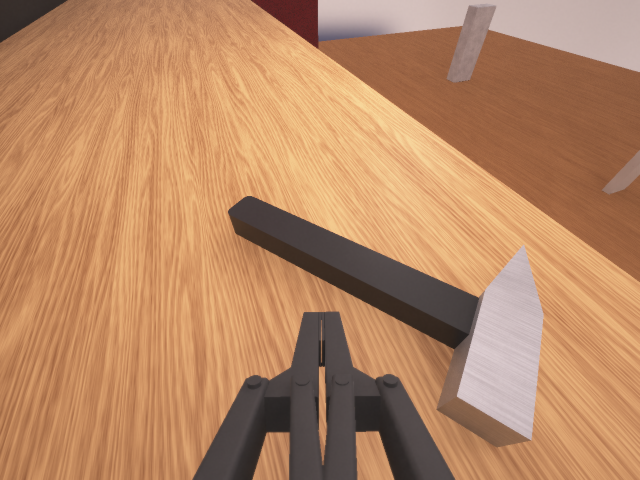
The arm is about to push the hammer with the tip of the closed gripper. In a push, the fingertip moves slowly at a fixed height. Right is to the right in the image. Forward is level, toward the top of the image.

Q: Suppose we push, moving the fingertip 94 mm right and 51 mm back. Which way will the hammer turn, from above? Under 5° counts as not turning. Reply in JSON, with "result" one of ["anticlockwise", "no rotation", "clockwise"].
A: {"result": "anticlockwise"}
